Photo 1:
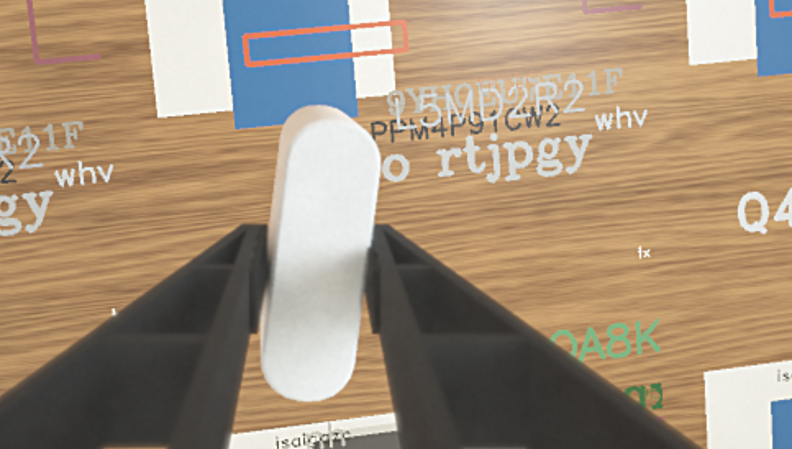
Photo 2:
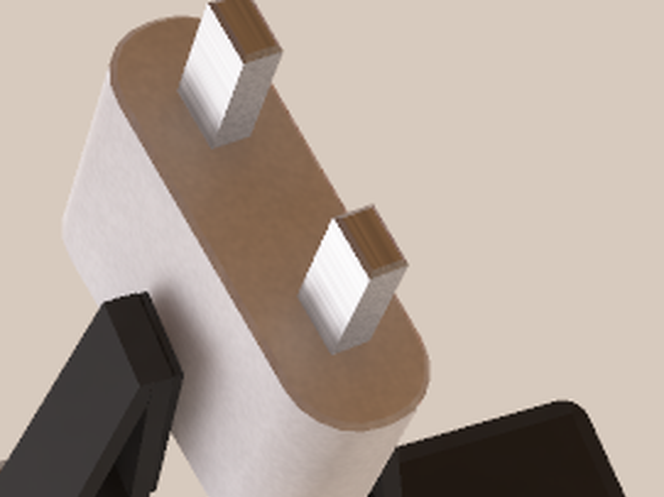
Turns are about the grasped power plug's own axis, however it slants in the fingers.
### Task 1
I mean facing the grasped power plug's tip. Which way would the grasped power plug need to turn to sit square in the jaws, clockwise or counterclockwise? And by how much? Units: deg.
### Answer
7.1° clockwise
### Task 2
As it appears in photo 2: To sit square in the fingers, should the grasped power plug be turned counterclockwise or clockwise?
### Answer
Clockwise
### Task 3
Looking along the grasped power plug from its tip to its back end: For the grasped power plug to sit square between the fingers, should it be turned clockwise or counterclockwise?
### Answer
Clockwise
